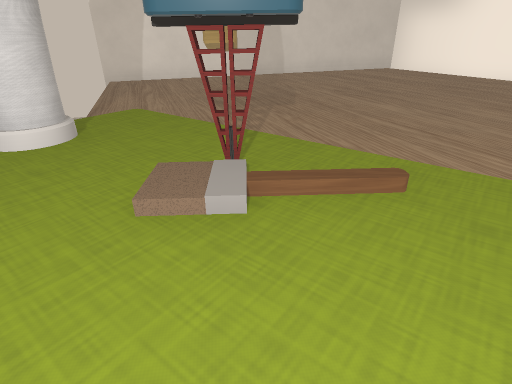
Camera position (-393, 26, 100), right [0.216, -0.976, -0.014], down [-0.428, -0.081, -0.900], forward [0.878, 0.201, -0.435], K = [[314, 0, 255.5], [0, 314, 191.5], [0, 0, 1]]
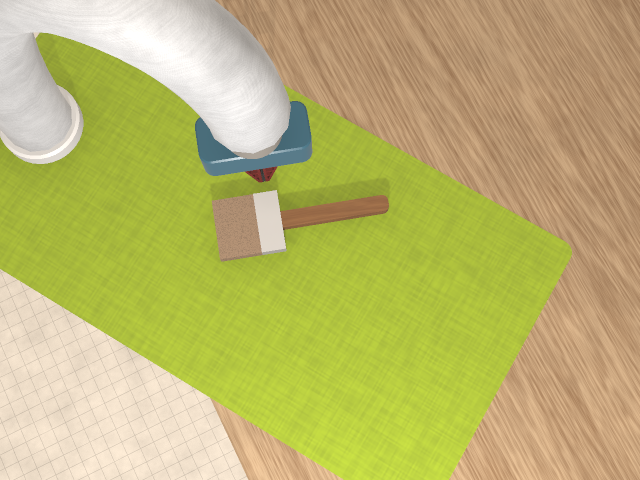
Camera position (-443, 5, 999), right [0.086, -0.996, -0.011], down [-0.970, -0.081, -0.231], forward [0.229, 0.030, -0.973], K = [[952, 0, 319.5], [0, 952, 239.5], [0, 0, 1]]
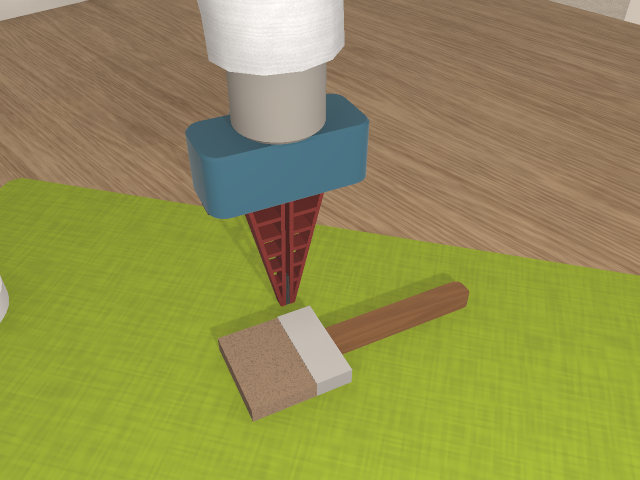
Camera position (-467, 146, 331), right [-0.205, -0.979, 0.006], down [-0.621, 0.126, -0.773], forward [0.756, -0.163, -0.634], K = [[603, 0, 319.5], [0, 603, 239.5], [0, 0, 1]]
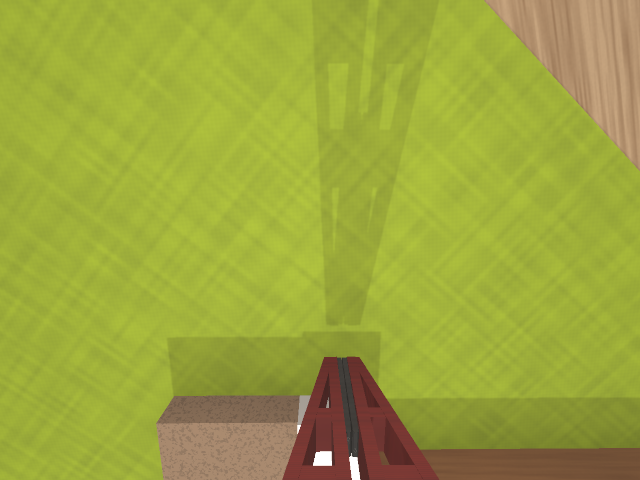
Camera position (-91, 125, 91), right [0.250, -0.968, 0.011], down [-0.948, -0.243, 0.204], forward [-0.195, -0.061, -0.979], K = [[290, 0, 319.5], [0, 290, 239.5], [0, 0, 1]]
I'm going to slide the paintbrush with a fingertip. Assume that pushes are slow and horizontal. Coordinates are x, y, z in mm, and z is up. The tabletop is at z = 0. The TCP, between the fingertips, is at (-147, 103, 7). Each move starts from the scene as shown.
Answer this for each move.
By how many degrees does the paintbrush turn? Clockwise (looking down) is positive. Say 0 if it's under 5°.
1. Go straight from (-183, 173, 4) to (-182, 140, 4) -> 0
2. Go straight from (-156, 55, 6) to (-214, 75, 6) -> 22
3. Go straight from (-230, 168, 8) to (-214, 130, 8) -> 0
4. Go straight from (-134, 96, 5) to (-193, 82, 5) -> 0
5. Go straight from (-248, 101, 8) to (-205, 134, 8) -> 20
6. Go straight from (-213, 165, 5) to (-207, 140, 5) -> 0
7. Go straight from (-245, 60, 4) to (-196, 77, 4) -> 0
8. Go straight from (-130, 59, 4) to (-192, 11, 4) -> 16
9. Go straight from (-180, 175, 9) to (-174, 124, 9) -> 7
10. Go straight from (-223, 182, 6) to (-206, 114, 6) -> 0
